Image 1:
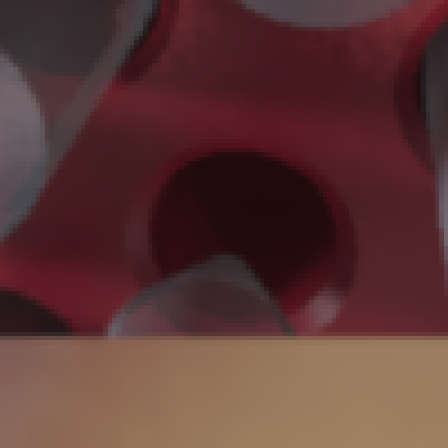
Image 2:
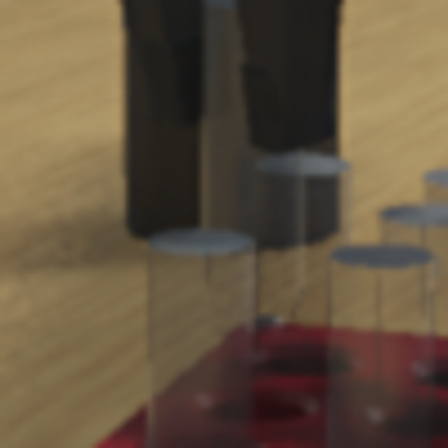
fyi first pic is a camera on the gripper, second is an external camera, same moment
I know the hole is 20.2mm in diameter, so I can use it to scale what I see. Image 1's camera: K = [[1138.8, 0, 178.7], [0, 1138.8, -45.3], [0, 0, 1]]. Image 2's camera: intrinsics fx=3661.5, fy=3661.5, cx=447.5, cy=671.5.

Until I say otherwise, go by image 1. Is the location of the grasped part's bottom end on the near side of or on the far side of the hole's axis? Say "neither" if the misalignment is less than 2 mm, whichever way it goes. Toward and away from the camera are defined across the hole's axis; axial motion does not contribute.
neither

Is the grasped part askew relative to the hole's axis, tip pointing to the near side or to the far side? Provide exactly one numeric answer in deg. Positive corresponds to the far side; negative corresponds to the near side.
0
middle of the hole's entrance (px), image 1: (240, 247)
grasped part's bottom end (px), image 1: (226, 276)
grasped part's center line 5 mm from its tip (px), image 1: (220, 303)
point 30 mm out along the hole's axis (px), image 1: (199, 432)
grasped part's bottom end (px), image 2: (255, 376)
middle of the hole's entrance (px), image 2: (254, 404)
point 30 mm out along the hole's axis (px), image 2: (254, 245)
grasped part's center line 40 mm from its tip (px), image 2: (254, 162)
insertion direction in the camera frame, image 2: [-0.02, 0.94, 0.34]
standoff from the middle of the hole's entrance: 5.1 mm
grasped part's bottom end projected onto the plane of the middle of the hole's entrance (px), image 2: (255, 402)
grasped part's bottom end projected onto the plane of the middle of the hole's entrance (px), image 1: (232, 251)
